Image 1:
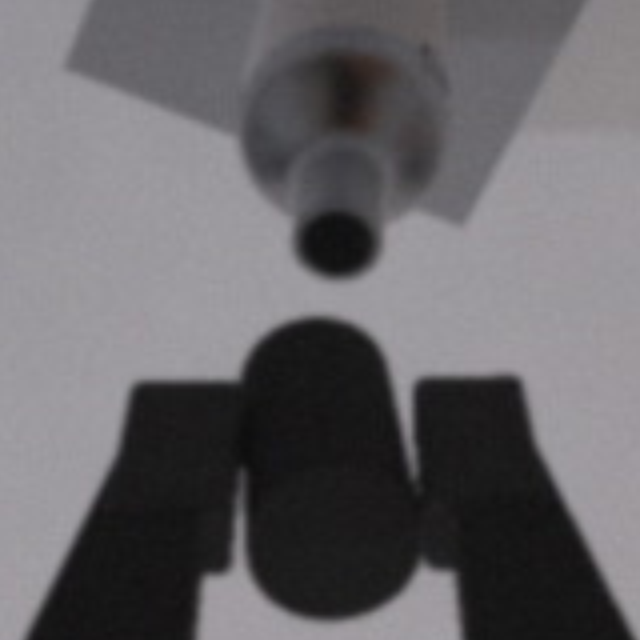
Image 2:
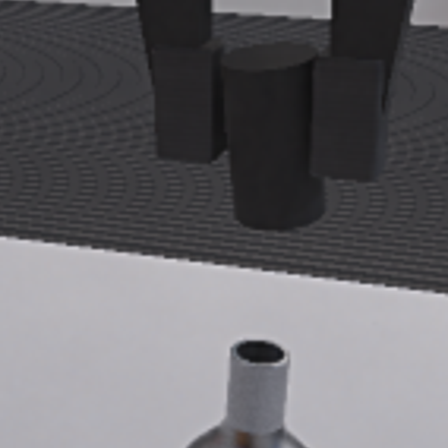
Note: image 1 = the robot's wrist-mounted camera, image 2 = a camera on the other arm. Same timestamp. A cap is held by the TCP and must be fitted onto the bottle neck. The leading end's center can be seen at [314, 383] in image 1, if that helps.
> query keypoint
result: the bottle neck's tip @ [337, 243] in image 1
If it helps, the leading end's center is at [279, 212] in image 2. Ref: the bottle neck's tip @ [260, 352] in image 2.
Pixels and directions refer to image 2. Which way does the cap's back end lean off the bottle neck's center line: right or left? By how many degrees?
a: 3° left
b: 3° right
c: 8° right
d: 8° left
d
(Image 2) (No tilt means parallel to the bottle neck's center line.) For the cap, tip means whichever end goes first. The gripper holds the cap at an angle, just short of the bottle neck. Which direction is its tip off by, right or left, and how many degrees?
Right, 8 degrees
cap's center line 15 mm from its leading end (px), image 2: [273, 121]
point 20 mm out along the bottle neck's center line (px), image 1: [330, 350]
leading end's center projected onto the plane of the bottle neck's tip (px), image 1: [325, 243]
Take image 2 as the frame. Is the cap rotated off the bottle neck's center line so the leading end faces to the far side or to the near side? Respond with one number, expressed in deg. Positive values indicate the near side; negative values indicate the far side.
-4
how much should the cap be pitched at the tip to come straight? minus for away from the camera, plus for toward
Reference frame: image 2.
+4°
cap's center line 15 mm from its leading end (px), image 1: [326, 472]
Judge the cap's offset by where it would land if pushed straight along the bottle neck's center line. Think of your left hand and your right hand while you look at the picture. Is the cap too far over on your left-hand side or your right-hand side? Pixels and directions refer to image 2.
It's too far over on the right-hand side.
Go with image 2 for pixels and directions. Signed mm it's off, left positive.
-1.2 mm
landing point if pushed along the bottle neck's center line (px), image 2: [267, 353]
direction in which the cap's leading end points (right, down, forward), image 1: [-0.12, -0.30, 0.95]
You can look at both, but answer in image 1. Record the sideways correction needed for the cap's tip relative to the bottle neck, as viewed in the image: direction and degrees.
Right, 6°
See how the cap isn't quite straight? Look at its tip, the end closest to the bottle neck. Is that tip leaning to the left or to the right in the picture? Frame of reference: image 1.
Left
